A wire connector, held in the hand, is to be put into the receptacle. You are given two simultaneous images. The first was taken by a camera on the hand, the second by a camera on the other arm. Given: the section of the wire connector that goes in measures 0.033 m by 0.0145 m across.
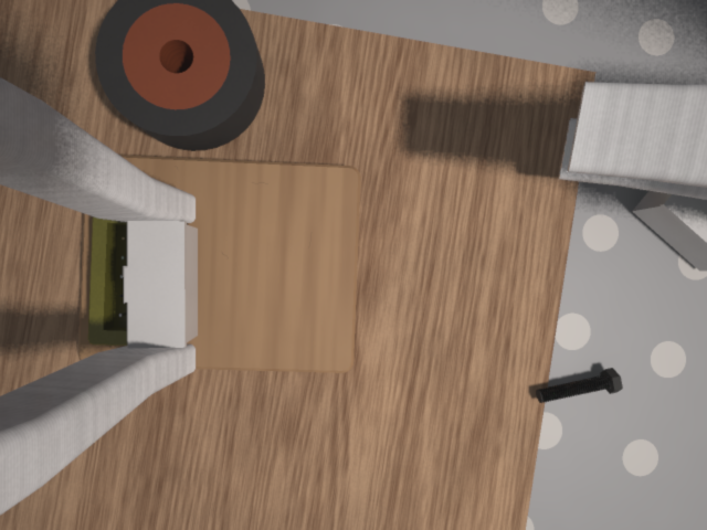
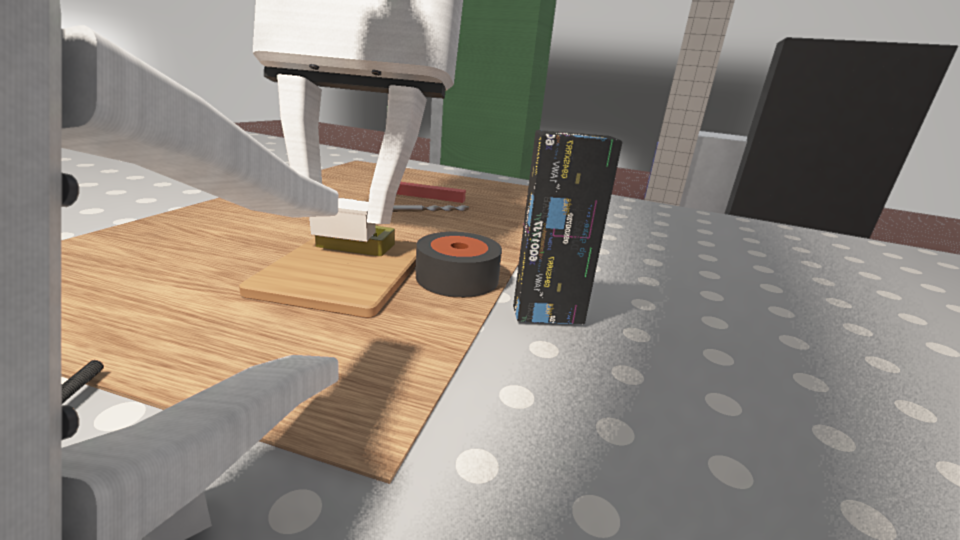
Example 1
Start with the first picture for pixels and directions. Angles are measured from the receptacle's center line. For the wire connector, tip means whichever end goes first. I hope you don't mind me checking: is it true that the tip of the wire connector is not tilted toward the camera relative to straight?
Yes
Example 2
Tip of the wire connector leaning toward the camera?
No
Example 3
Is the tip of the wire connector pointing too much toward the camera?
No
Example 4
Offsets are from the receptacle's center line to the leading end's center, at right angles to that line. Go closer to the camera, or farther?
Farther.
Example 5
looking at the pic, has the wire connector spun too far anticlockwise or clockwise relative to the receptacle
anticlockwise
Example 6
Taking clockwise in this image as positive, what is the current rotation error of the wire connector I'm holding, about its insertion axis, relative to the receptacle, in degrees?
-2°
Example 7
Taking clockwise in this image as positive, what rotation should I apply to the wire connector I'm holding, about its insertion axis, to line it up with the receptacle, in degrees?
+2°
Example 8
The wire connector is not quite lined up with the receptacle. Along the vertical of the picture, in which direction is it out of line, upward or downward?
Downward
